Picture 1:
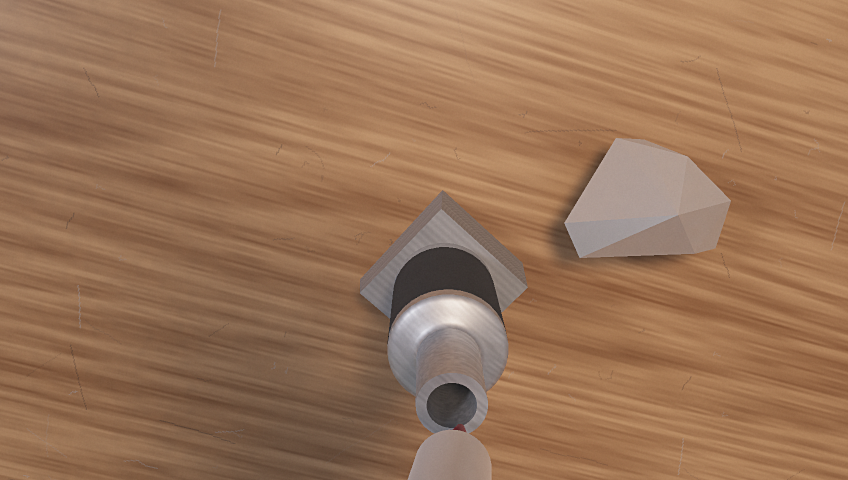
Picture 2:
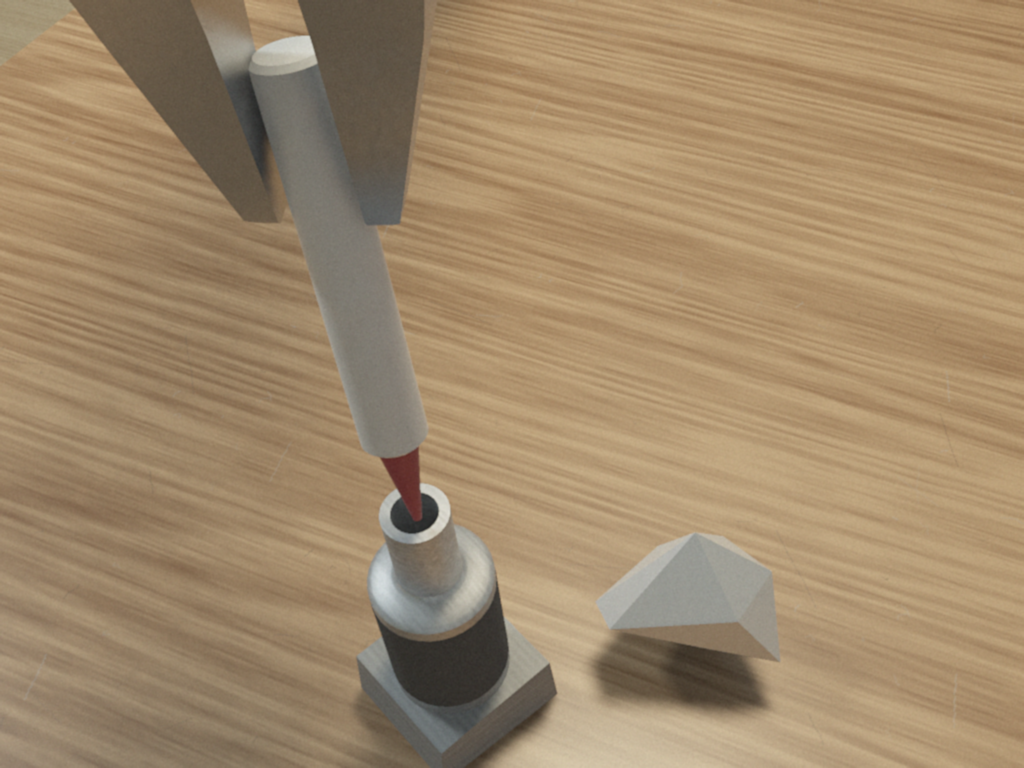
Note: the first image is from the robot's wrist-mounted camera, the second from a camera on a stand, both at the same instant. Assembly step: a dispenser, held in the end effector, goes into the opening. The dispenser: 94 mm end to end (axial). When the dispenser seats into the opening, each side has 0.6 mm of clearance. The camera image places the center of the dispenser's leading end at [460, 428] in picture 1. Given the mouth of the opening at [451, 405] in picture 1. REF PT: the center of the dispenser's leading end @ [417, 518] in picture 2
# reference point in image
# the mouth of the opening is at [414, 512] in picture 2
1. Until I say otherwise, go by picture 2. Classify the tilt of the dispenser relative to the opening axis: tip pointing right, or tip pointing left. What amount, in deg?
1° right
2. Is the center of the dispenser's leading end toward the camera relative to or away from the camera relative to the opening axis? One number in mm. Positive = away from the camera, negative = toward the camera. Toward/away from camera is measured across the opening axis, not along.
-3.4
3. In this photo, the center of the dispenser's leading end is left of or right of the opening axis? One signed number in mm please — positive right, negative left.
0.3
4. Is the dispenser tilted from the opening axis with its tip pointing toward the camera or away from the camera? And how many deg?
15° toward
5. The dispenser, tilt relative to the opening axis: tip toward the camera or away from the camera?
toward
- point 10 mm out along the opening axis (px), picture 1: [453, 433]
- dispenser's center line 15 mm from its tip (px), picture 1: [455, 455]
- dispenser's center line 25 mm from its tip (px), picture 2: [389, 415]
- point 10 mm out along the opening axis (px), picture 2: [407, 483]
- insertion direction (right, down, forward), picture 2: [0.08, 0.63, 0.77]
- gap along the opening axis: 3.0 mm
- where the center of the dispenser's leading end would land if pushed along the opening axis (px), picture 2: [419, 526]
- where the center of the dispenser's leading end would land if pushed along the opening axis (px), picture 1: [459, 419]
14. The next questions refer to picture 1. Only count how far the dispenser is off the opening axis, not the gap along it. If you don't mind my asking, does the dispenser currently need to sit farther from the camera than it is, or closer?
closer
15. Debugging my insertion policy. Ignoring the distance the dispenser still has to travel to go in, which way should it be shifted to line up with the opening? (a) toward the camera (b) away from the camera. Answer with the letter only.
a
